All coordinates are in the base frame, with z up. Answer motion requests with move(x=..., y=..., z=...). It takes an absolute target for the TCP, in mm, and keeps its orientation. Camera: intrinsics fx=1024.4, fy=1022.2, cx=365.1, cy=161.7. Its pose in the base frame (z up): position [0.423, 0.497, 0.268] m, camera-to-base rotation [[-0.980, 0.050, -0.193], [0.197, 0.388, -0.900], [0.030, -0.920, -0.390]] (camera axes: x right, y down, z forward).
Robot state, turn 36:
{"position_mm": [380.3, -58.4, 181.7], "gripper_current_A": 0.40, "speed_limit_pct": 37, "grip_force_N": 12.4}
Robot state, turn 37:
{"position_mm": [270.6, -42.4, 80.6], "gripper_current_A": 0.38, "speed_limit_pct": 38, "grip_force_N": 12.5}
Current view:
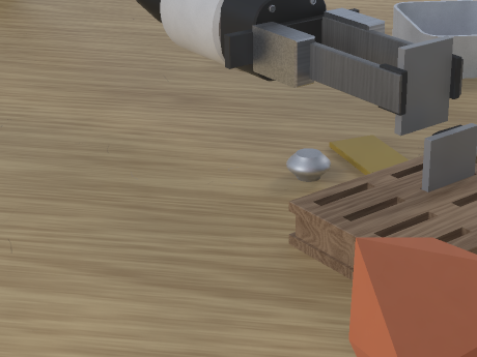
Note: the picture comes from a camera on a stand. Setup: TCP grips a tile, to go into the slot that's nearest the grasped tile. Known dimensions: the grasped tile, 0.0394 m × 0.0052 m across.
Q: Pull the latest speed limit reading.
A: 38%
